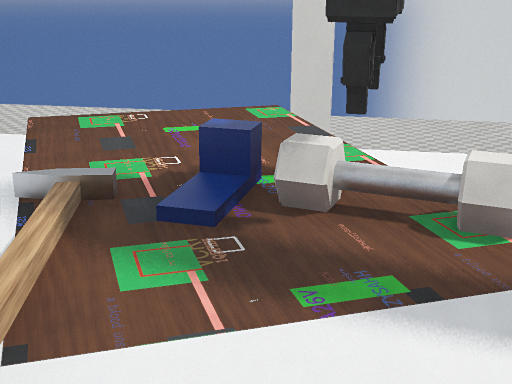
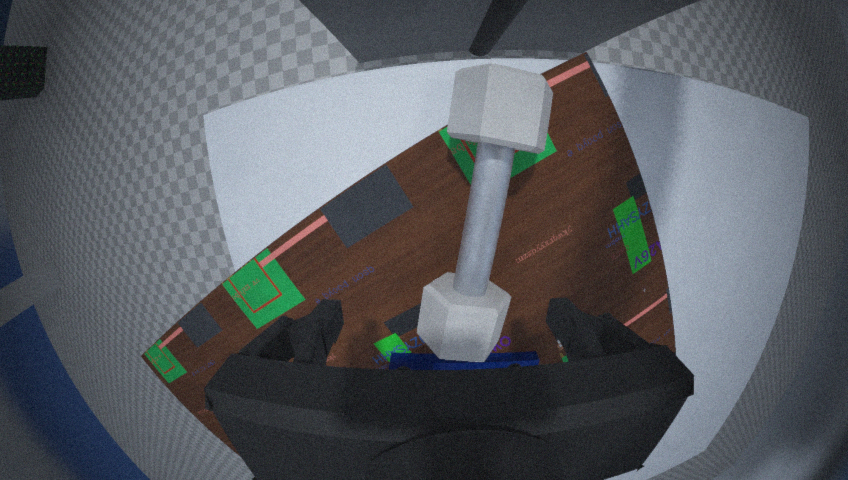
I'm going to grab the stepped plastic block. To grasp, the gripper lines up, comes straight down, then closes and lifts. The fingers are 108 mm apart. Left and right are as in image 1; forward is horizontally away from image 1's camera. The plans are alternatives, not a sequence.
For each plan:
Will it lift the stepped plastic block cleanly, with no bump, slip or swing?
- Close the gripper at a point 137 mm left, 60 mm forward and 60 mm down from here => Yes.
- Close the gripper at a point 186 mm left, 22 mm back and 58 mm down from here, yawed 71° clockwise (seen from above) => No.
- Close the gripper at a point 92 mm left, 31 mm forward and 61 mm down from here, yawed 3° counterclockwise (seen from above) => Yes.
